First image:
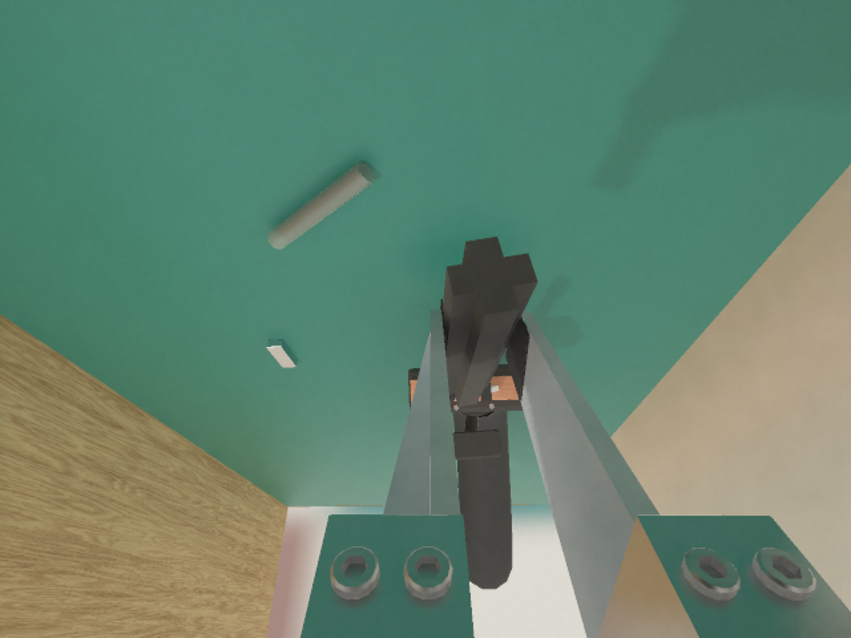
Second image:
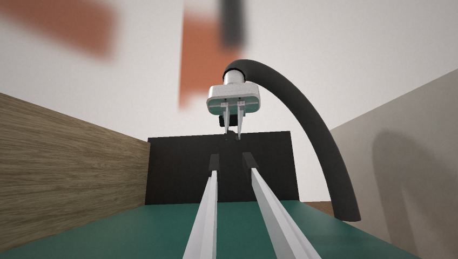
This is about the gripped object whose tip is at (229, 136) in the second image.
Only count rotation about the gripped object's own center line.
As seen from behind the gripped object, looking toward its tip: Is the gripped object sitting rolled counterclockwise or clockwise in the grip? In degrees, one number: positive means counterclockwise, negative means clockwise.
11
